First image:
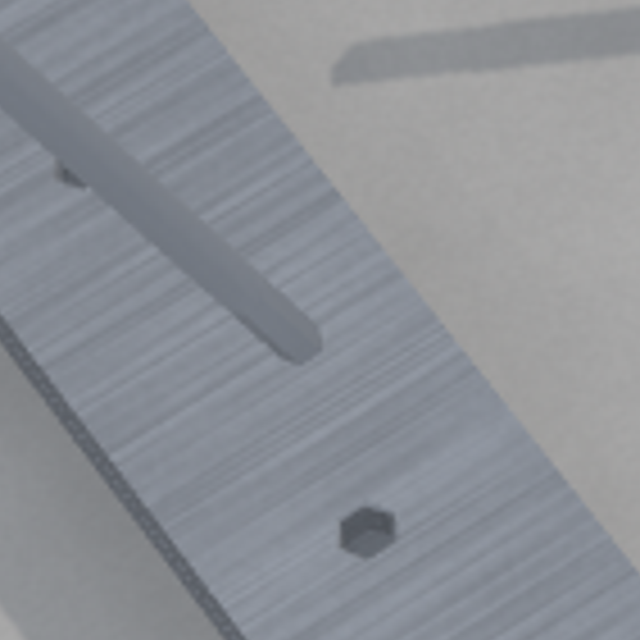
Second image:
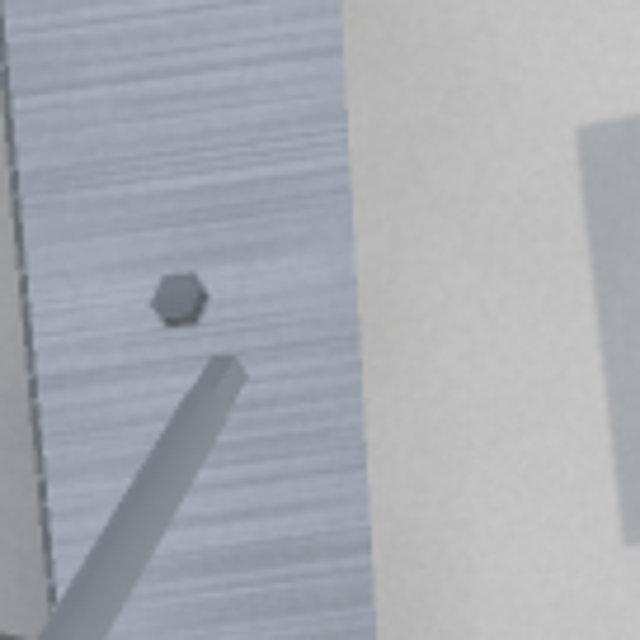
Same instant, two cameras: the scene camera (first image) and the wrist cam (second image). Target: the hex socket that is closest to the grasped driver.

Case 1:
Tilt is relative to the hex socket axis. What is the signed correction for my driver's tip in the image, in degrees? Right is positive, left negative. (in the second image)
-17°
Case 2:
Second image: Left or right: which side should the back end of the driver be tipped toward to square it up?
Right
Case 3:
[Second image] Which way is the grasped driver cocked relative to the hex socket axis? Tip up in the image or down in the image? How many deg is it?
up, 1°
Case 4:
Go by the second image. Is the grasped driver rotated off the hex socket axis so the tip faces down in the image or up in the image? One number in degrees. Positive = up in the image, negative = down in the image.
1
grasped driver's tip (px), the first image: (302, 344)
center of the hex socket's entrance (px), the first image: (365, 530)
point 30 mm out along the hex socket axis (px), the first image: (297, 298)
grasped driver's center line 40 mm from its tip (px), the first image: (42, 110)
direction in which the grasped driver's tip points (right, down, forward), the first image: [0.23, 0.37, 0.90]
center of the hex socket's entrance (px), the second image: (180, 301)
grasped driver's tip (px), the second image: (224, 376)
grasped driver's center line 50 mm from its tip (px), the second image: (104, 581)
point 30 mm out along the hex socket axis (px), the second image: (245, 392)
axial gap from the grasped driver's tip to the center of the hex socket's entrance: 25 mm
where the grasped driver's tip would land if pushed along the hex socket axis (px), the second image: (172, 301)
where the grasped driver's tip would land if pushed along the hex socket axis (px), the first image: (358, 534)
